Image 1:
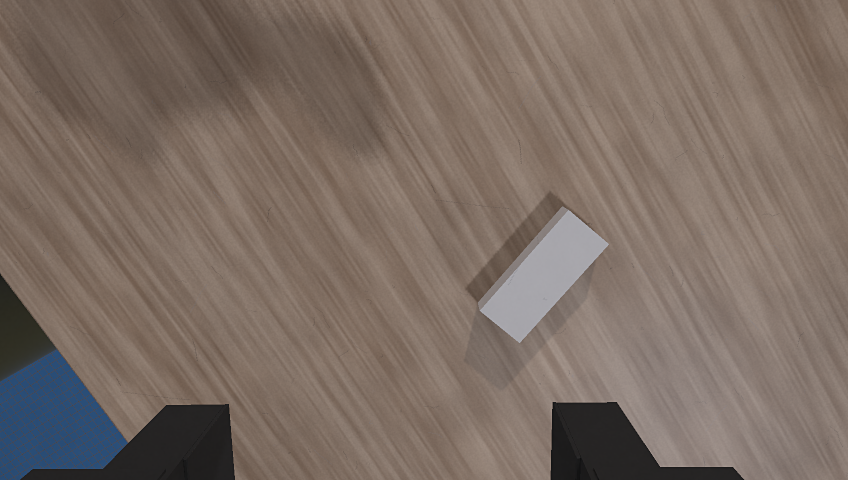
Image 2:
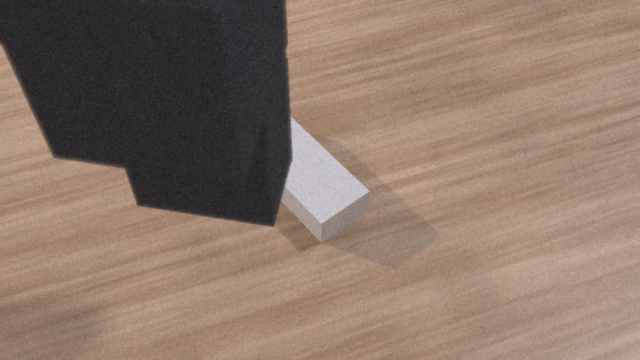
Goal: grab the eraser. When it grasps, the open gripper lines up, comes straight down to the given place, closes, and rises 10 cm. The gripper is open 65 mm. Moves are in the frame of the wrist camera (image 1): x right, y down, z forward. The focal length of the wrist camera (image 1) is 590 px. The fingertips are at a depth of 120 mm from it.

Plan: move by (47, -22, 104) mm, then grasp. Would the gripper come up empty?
No

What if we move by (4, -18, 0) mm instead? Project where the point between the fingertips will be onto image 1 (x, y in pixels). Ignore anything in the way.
(409, 357)

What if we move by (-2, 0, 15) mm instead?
(387, 424)

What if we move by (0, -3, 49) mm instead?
(400, 377)
